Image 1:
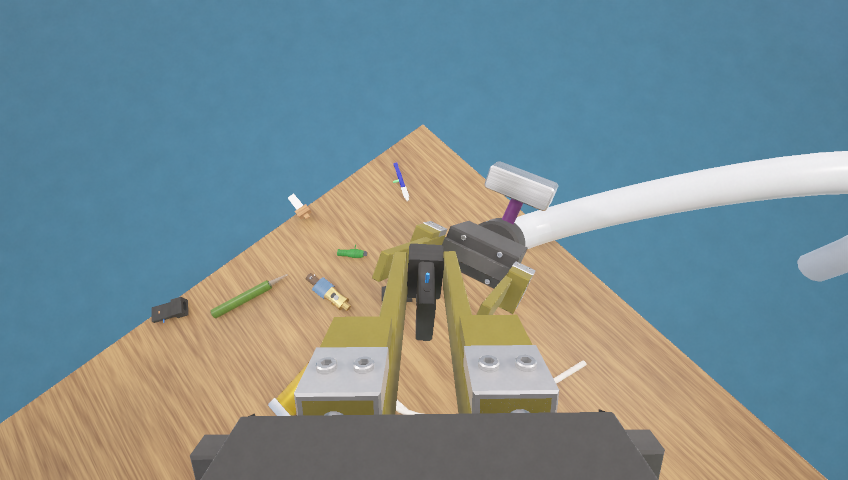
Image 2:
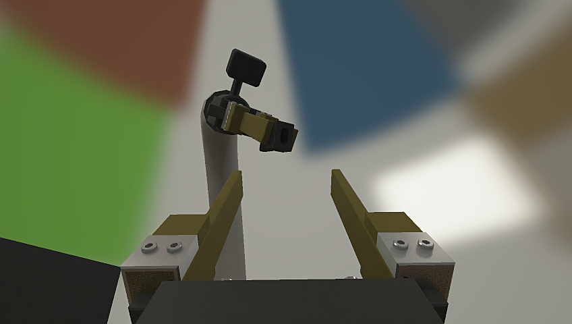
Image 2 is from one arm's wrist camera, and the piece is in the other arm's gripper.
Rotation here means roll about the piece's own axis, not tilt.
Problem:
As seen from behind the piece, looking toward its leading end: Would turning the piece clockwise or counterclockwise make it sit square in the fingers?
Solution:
counterclockwise
